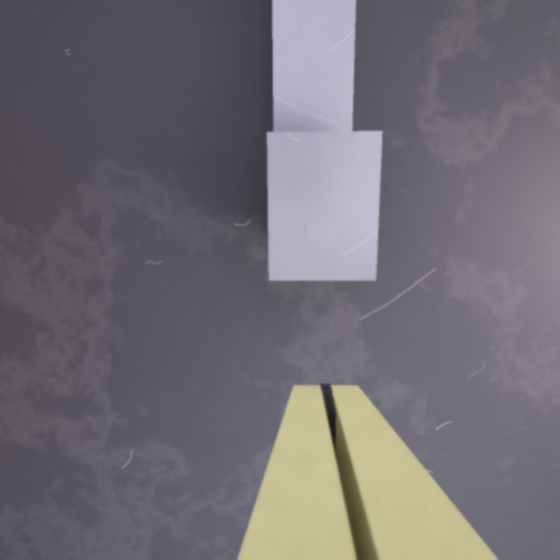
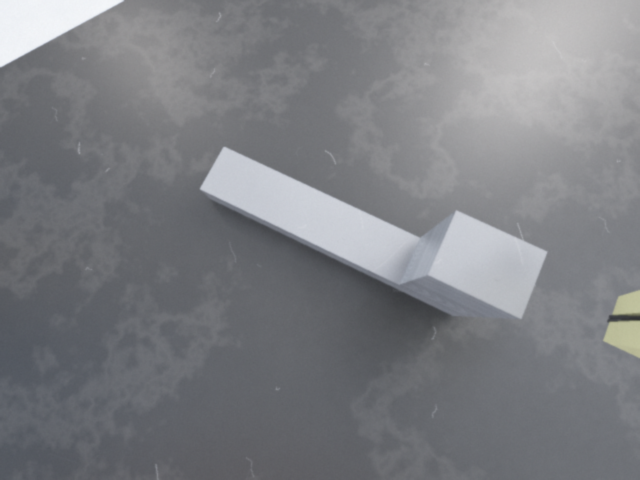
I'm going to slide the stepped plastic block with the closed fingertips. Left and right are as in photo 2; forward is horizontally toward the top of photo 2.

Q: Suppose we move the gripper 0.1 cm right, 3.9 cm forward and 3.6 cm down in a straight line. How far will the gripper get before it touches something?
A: All the way
